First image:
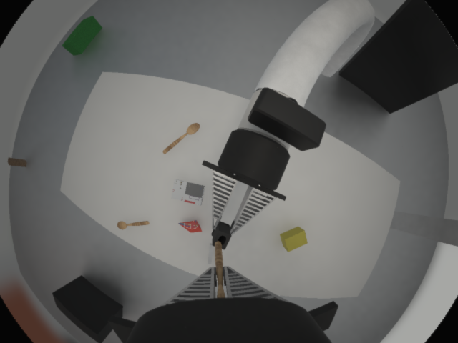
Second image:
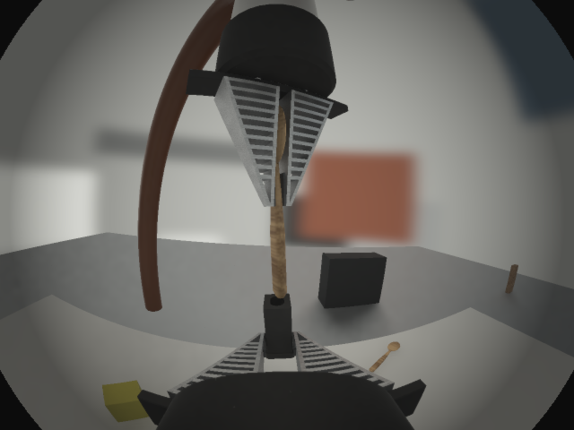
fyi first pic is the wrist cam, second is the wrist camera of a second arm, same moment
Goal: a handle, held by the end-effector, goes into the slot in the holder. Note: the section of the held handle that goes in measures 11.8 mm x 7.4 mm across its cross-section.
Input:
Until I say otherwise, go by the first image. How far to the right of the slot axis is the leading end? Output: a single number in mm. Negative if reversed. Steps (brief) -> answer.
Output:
Leading end at (218, 244), slot at (221, 240)
Gap along the axis ≈ 0.1 mm
Pushed straight in, it lands at (218, 244)
Its miss has a component of 3.9 px left
Scale that way ≈ 0.84 px/mm
Offset = 3.9 / 0.84 = 4.6 mm
Answer: -4.6
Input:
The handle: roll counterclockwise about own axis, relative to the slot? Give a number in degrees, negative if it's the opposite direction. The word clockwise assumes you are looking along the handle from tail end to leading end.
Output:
+26
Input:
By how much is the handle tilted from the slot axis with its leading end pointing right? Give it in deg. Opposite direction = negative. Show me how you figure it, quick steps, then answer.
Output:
Leading end at (218, 244)
50 mm back along its center line: (219, 265)
If it were straight, that would be at (219, 265)
The difference has a component of 0.0 px left
At about 1.1 px/mm, that's 0.0 / 1.1 = 0.0 mm
Its tail end leans asin(0.0 / 50) = 0° that way
Answer: 0
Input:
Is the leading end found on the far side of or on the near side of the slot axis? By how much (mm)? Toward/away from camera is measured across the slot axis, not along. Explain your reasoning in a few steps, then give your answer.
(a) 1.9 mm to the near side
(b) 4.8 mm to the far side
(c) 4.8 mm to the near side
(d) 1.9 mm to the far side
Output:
The first image: leading end at (218, 244), slot at (221, 240)
The second image: leading end at (280, 296), slot at (277, 300)
Let g be the gap along the axis, d the offset away from the first image's camera, and s the offset to the right in the first image
s ≈ -4.6 mm
In the first image it looks 4.3 mm out along the axis: 0.39 g + 0.92 d + 0.03 s = 4.3
In the second image it looks 3.0 mm out along the axis: 0.89 g + 0.42 d - 0.2 s = 3.0
Solving: g = 0.1 mm, d = 4.8 mm
Answer: b
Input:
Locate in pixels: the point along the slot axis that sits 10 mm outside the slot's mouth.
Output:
(222, 243)
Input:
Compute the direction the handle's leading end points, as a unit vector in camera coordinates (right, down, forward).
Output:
[-0.08, 0.03, 1.00]
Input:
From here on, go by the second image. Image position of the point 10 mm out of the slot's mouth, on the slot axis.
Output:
(276, 286)
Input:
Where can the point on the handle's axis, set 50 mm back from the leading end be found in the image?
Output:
(277, 222)
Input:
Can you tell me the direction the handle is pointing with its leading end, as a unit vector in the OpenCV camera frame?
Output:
[0.03, 1.00, 0.06]
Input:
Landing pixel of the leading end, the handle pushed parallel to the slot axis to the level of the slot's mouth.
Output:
(280, 296)
